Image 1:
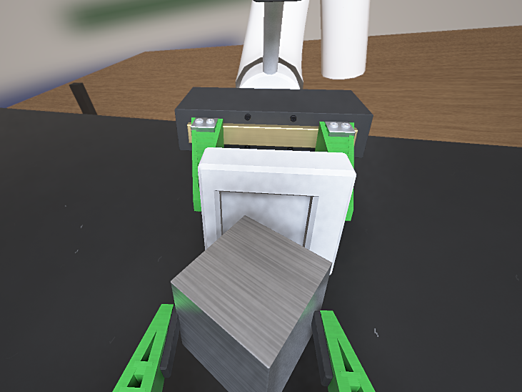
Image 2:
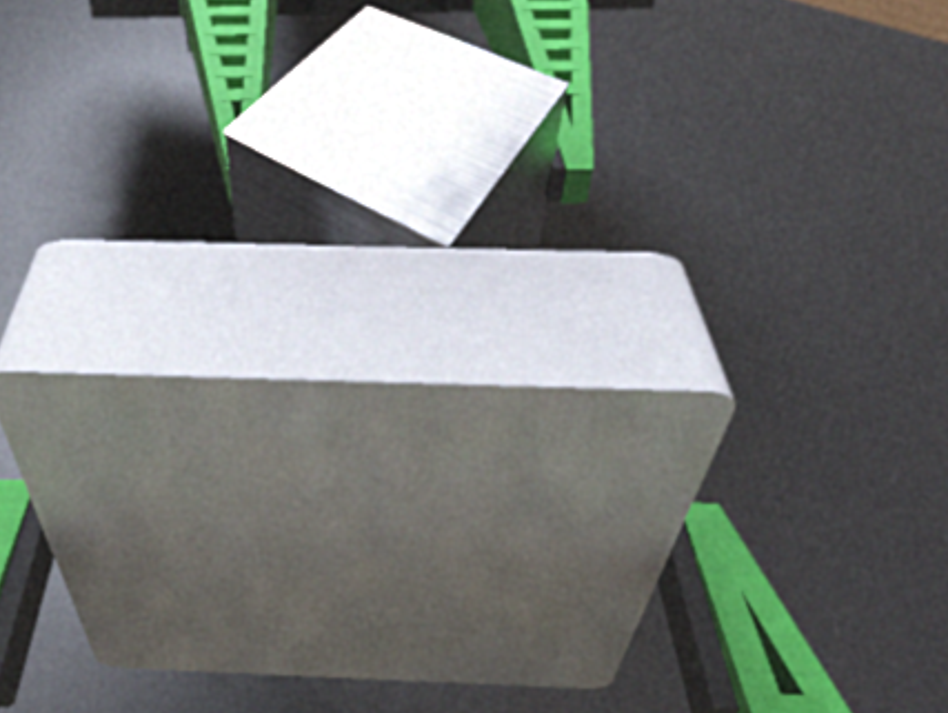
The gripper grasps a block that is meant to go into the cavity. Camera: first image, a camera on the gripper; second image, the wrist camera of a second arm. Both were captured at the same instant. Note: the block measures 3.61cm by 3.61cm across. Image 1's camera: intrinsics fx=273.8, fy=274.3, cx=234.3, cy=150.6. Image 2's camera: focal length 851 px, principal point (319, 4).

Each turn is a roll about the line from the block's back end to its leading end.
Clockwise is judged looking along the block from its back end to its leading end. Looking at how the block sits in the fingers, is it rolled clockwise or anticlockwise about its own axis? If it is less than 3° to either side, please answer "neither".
neither

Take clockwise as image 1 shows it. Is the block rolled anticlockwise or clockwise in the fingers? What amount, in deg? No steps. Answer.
0°
